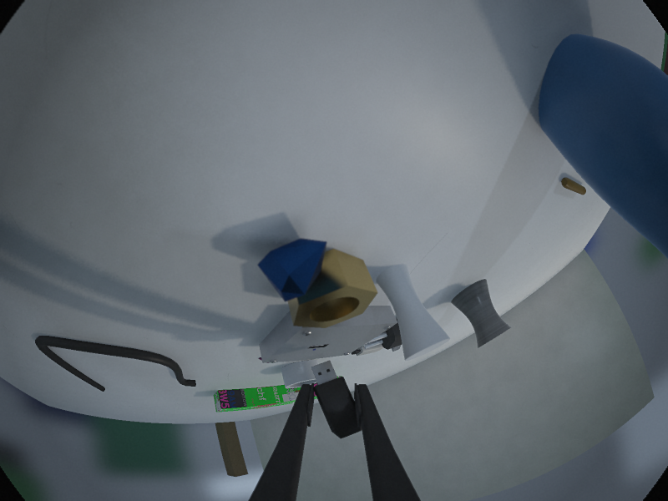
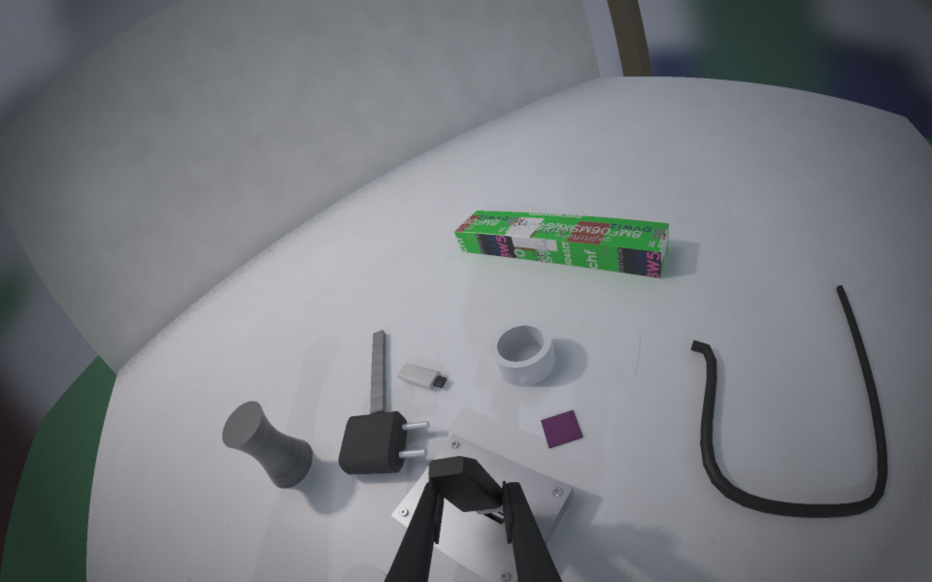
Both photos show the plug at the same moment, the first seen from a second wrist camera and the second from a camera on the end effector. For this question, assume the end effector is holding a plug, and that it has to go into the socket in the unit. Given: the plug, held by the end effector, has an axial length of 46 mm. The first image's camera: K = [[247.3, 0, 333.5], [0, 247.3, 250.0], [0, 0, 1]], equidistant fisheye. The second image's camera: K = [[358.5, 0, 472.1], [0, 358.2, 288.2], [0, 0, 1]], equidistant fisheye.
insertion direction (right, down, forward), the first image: [-0.29, -0.76, 0.58]
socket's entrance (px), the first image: (318, 346)
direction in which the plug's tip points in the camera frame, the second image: [0.38, 0.76, 0.53]
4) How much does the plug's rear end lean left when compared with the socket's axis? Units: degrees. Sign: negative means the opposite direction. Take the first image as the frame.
-5
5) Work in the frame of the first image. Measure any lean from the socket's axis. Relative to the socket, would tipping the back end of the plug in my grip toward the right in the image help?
No
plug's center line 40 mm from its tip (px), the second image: (453, 474)
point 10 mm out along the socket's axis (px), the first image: (322, 361)
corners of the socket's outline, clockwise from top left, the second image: (485, 504), (508, 515), (502, 524), (479, 512)
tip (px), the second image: (491, 508)
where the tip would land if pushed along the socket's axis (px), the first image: (315, 346)
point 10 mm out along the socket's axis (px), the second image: (488, 508)
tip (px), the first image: (320, 363)
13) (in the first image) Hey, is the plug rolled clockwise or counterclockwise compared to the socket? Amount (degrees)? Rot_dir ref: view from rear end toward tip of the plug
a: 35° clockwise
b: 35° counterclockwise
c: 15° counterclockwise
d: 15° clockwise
b
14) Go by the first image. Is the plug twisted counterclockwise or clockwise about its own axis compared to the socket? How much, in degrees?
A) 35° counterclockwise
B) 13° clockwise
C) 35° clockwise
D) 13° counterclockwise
A
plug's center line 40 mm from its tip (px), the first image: (346, 424)
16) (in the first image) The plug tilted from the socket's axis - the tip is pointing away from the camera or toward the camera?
toward
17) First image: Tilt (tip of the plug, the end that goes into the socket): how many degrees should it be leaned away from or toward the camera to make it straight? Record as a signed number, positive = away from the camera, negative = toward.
3°
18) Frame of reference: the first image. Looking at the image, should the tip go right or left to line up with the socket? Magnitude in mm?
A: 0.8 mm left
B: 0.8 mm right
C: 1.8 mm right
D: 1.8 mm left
C
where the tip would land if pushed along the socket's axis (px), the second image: (497, 515)
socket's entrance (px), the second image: (493, 514)
